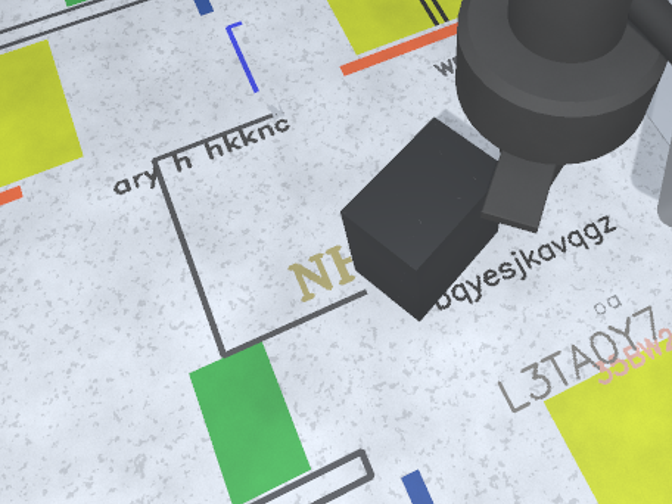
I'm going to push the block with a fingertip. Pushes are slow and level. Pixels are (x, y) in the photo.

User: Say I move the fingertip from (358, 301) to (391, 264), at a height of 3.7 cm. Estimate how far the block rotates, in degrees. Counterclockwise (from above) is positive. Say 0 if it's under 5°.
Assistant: 0
